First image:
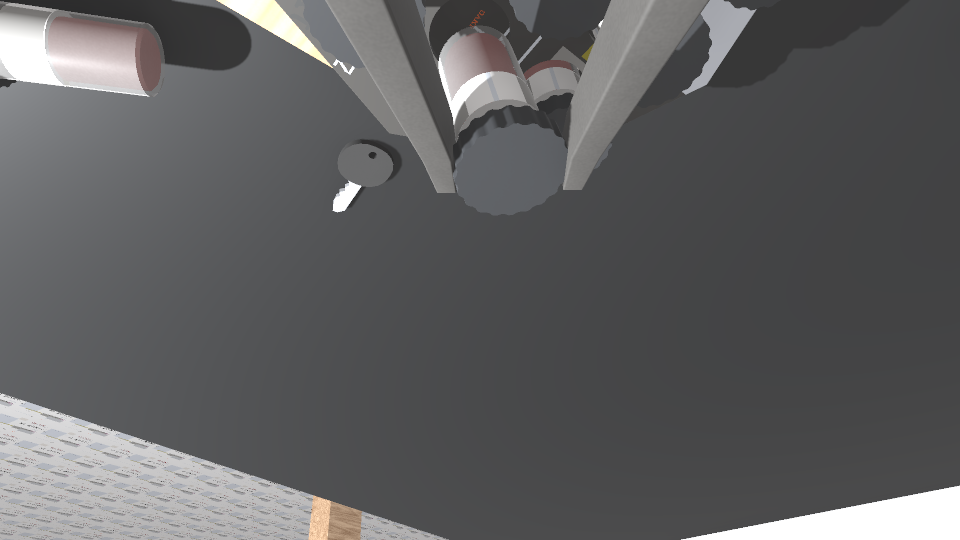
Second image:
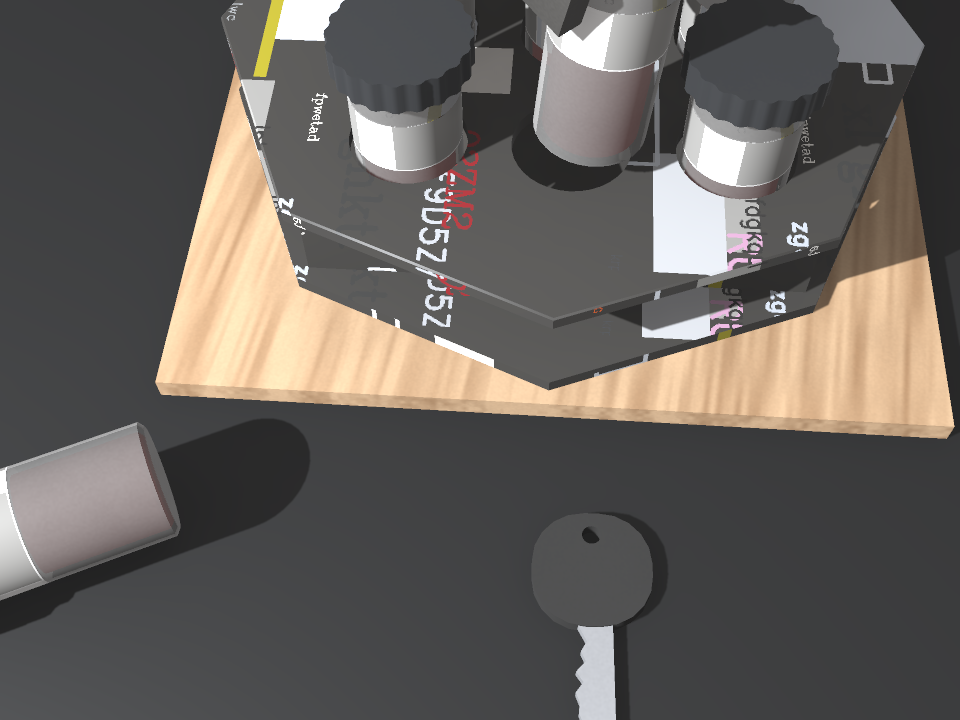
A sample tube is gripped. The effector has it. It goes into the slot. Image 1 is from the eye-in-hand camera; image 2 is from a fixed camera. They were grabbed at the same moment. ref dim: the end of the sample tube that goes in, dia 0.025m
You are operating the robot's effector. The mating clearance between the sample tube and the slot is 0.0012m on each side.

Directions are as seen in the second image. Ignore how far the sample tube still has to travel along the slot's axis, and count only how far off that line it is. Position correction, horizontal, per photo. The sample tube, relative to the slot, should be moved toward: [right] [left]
Left
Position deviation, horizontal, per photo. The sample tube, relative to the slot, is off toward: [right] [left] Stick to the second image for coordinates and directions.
Right
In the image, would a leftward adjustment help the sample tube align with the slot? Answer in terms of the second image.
Yes
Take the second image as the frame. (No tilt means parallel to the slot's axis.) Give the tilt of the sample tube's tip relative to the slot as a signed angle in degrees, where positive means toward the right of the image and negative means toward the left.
-4.6°
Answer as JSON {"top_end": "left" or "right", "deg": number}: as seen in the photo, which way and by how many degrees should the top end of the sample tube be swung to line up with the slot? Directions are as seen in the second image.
{"top_end": "left", "deg": 4.6}
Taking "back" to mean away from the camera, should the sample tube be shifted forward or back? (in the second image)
back
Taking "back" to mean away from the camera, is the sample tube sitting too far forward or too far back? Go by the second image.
too far forward
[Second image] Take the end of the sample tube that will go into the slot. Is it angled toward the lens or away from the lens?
Toward the lens
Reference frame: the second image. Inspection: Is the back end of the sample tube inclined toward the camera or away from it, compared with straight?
The back end is inclined 2.8° away from the camera.
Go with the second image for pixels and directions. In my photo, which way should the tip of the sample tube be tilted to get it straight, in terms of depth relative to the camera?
Away from the camera
